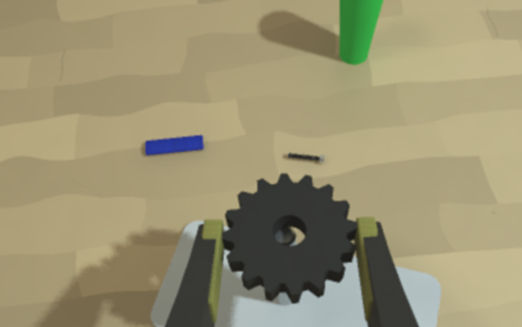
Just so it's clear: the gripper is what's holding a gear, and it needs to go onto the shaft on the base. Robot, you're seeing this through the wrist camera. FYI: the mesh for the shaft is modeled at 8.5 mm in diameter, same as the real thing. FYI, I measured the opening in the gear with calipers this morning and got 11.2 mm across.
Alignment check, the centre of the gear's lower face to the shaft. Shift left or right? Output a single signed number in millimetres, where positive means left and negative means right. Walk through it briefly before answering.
Lower end at x=289, y=241, shaft at x=283, y=234
Gap along the axis ≈ 0.2 mm
Pushed straight on, it lands at x=289, y=242
Its miss has a component of 5.6 px right
Scale that way ≈ 2.94 px/mm
Offset = 5.6 / 2.94 = 1.9 mm
So: +1.9
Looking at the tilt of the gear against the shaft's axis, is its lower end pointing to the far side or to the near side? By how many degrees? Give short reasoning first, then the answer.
If it were straight, the gear would be seen about 26° from end-on
It's seen about 26° from end-on
Its top leans 26 - 26 = 0°
So: 0°
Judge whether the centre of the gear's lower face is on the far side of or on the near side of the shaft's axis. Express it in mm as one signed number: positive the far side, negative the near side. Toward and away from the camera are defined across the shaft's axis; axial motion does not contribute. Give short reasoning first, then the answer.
Lower end at x=289, y=241, shaft at x=283, y=234
Gap along the axis ≈ 0.2 mm
Pushed straight on, it lands at x=289, y=242
Its miss has a component of 7.6 px to the near side
Scale that way ≈ 2.64 px/mm
Offset = 7.6 / 2.64 = 2.9 mm
So: -2.9
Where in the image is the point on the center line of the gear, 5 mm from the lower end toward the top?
x=289, y=235
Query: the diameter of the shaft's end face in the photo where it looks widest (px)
19 px
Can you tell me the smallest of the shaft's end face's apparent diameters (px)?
17 px
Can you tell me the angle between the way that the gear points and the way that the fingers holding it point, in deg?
72°
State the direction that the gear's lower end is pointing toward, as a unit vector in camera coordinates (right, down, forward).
[0.03, 0.43, 0.90]
